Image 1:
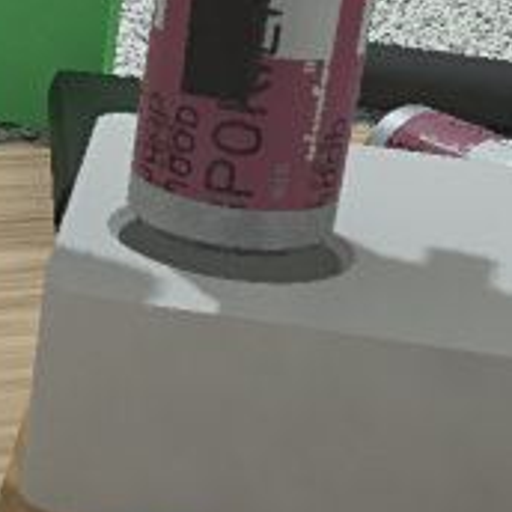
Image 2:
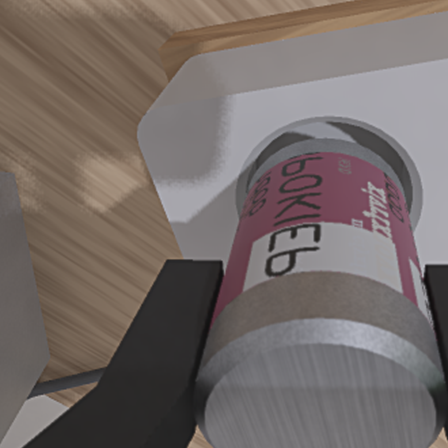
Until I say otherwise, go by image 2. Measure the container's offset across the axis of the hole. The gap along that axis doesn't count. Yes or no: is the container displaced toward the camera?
Yes
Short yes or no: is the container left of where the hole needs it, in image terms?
Yes
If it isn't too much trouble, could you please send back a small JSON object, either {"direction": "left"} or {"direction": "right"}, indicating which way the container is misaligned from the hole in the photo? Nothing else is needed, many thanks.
{"direction": "left"}
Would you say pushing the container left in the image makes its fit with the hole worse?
Yes
